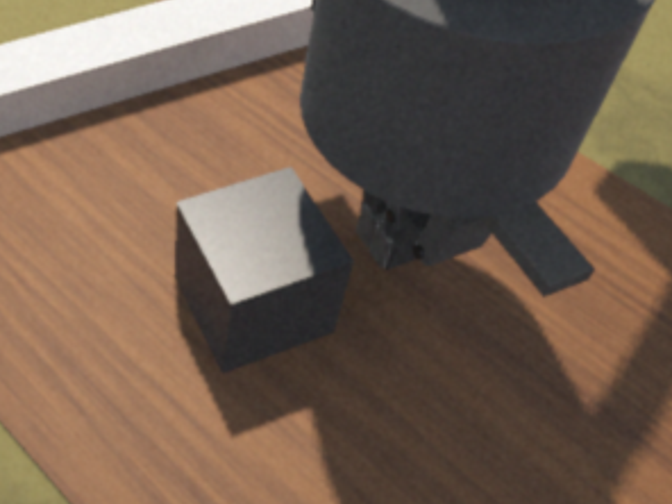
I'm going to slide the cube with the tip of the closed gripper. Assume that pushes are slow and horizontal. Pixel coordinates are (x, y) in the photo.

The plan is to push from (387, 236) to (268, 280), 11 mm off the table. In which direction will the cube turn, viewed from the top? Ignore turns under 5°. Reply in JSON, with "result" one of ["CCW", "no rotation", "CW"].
{"result": "no rotation"}
